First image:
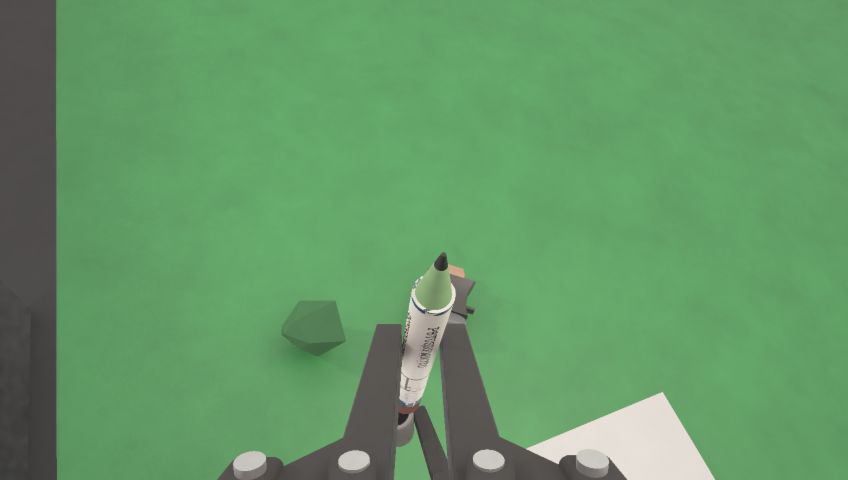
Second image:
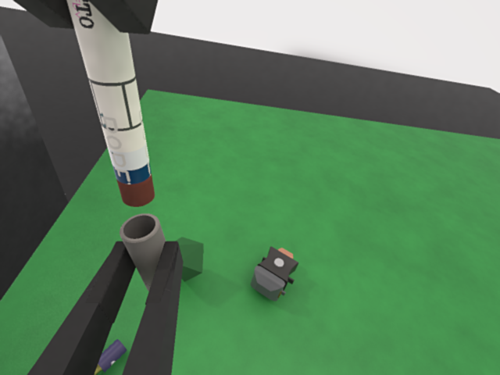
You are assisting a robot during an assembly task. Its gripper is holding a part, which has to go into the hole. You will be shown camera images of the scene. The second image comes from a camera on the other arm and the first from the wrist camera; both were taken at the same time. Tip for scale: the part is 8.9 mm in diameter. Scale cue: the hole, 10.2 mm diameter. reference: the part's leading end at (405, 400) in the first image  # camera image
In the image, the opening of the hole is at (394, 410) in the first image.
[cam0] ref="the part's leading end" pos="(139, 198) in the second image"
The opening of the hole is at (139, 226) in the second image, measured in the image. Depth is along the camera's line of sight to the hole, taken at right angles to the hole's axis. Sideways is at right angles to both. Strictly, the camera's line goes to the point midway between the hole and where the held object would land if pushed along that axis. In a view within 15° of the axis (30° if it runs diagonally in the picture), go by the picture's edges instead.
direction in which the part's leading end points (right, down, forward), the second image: [-0.11, 0.76, 0.64]
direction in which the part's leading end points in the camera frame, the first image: [-0.10, 0.53, 0.84]
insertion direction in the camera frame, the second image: [0.00, 0.75, 0.66]
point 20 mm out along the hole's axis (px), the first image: (391, 396)
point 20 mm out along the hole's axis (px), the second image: (120, 179)
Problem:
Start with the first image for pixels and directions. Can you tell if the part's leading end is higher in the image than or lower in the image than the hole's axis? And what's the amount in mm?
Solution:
0.0 mm
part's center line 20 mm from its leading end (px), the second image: (126, 138)
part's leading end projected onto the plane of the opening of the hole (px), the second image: (150, 229)
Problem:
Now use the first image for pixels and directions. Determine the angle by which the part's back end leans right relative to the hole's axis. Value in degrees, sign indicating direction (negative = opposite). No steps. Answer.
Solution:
6
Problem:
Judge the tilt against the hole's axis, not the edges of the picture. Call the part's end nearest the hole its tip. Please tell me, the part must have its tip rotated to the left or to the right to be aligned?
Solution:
To the right.
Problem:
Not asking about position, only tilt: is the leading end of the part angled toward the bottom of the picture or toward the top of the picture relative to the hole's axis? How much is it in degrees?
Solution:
3 deg down
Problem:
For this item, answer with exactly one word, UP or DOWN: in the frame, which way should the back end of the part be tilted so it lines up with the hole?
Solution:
DOWN
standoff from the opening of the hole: 13.8 mm
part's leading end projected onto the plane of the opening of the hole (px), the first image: (406, 410)
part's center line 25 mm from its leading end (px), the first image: (412, 375)
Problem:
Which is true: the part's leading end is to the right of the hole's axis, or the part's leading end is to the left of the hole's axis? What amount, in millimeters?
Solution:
4.2 mm right
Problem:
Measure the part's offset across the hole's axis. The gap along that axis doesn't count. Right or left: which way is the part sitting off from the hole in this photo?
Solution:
right
